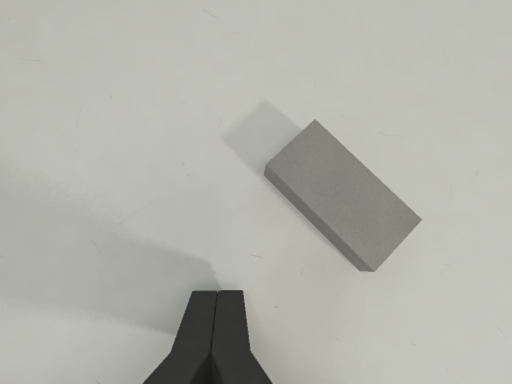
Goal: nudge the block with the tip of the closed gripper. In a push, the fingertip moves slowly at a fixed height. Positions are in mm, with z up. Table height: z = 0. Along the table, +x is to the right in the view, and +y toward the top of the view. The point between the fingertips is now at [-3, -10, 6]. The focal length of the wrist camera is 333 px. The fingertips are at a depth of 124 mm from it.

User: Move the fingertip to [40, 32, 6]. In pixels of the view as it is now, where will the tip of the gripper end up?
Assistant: [326, 207]

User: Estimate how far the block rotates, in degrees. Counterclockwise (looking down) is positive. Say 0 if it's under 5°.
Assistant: 0

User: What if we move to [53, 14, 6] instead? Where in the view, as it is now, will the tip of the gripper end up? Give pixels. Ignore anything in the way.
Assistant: [362, 252]
